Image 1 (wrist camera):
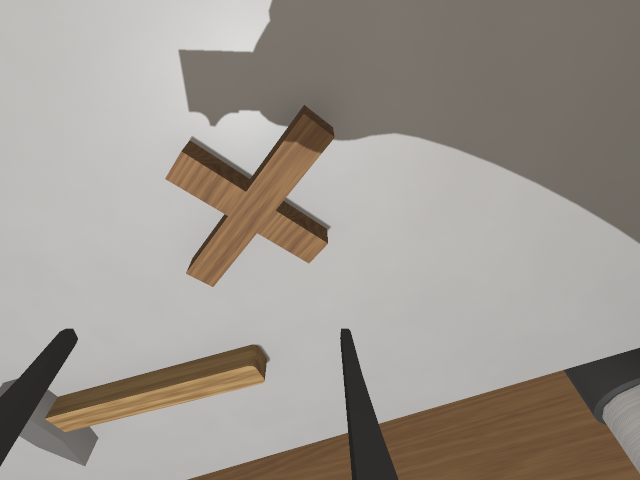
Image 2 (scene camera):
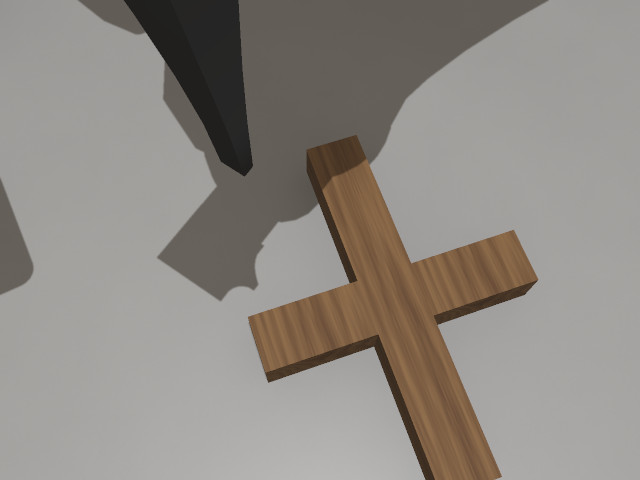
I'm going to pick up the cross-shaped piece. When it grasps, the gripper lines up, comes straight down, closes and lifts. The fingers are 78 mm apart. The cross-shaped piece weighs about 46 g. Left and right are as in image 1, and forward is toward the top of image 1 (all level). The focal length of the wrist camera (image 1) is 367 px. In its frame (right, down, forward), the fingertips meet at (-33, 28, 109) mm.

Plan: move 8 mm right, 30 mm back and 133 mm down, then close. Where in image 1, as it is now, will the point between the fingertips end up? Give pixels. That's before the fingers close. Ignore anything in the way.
(275, 204)

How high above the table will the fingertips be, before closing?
3 mm

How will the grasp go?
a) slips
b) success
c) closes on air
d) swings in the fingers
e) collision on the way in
b

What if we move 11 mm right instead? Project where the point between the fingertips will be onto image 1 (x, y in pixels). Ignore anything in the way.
(245, 332)

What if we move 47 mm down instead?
(235, 242)
